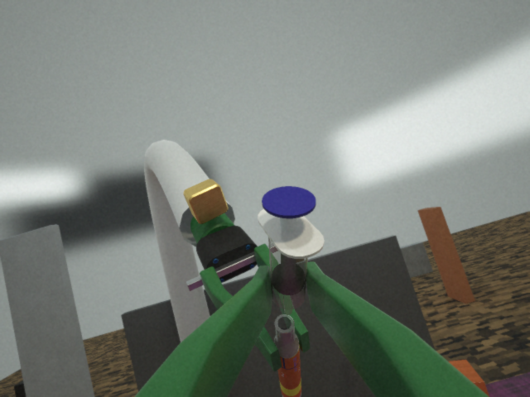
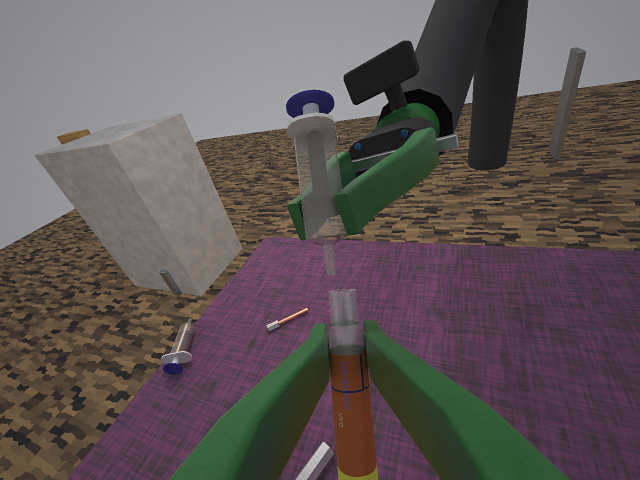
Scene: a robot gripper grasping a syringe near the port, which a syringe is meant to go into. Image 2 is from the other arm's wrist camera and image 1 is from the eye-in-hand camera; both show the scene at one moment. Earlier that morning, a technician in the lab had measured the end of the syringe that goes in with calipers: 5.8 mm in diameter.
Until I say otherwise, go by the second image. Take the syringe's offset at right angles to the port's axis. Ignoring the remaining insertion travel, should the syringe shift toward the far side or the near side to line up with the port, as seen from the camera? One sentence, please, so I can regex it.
It should shift toward the far side.
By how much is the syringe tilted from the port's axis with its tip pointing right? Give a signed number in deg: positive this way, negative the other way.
3
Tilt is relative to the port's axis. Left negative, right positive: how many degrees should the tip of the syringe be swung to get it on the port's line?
-3°
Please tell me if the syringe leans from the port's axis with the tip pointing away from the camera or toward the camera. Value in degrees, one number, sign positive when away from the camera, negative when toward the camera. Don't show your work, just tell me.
-1
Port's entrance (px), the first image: [284, 323]
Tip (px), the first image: [288, 311]
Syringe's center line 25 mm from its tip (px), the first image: [288, 284]
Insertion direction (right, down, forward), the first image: [0.11, 0.83, 0.54]
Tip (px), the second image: [331, 275]
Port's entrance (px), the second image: [342, 290]
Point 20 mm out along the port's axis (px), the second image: [338, 246]
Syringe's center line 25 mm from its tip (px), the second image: [324, 220]
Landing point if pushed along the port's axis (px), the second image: [333, 291]
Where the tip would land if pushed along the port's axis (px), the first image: [288, 318]
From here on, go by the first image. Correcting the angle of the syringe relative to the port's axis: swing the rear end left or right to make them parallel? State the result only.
Left
